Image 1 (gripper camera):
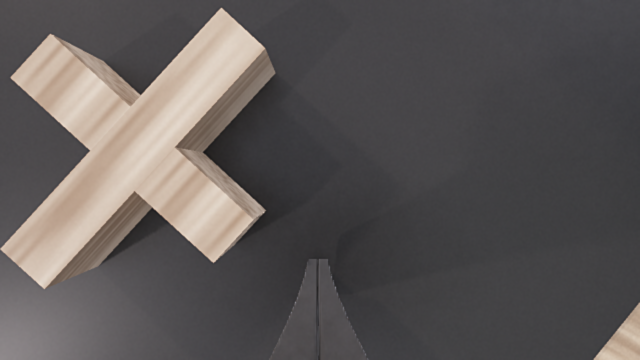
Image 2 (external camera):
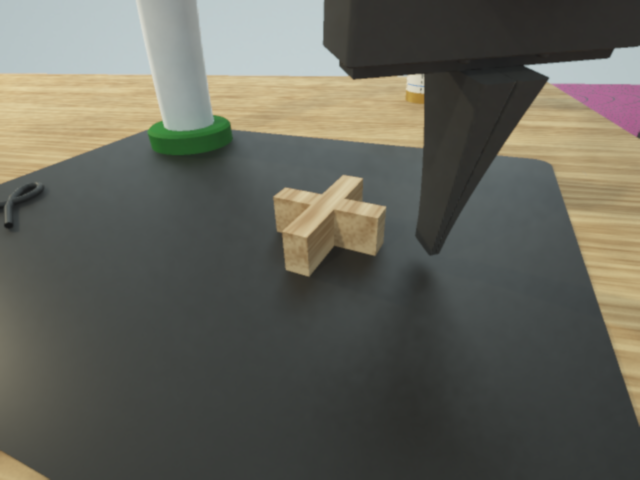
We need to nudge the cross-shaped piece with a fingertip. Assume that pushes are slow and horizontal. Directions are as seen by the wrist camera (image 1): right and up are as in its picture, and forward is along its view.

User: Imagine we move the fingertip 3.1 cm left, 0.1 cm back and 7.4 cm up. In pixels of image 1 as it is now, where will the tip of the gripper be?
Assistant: [213, 38]

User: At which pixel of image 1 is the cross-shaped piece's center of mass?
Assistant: [152, 151]

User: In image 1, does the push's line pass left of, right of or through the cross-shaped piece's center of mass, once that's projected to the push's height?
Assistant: Right of it

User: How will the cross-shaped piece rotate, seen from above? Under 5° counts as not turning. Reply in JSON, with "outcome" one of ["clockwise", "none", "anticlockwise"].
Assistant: {"outcome": "anticlockwise"}
